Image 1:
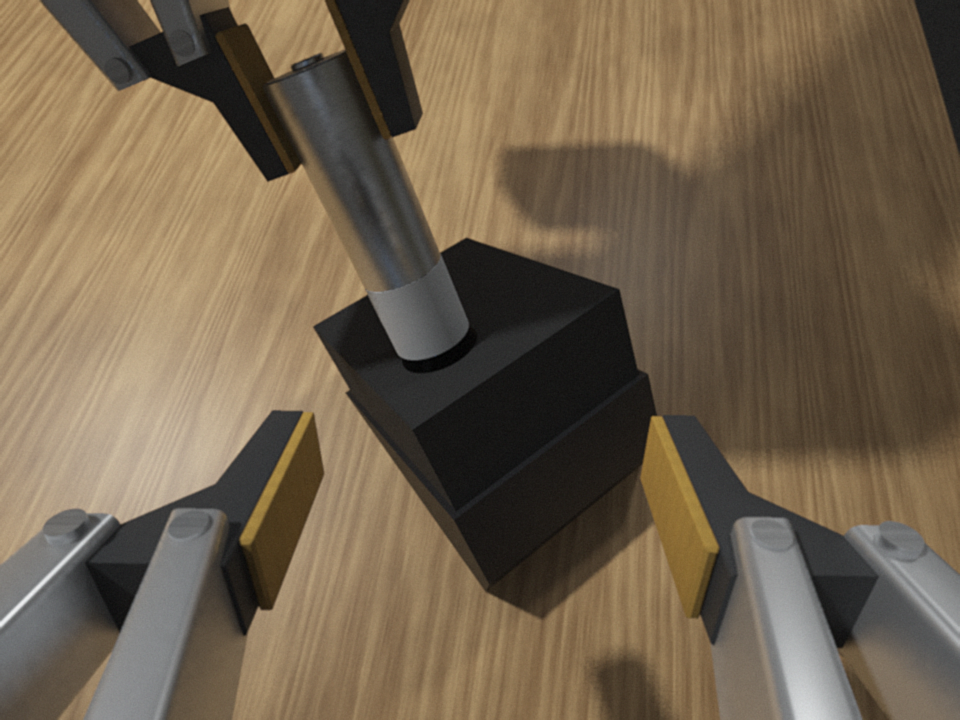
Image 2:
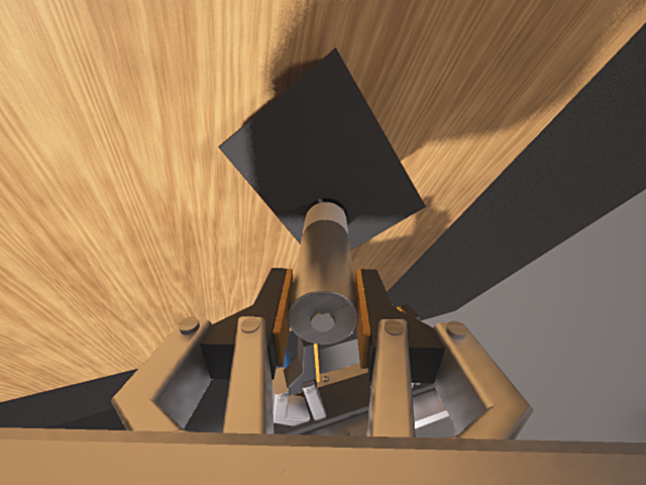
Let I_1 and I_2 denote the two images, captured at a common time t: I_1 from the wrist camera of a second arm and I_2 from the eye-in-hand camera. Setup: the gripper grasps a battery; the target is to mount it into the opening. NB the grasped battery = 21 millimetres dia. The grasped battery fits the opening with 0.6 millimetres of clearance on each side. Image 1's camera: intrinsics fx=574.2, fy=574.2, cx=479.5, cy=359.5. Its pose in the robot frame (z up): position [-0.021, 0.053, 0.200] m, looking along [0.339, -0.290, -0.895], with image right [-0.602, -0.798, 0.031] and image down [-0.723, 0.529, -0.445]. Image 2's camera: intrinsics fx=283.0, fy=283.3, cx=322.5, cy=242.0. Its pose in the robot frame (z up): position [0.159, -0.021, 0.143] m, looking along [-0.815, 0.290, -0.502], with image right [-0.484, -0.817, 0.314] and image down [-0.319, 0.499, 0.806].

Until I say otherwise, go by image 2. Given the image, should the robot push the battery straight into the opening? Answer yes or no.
Yes. It's lined up and straight, so push it straight in.
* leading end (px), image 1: [432, 336]
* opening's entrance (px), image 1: [439, 347]
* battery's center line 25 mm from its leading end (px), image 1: [396, 256]
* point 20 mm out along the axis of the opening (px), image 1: [411, 286]
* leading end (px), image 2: [325, 221]
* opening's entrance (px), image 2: [326, 218]
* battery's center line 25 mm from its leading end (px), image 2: [325, 245]
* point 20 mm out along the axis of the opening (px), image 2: [326, 235]
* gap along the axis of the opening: 4 mm
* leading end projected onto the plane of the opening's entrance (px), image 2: [325, 218]
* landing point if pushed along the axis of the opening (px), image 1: [437, 348]
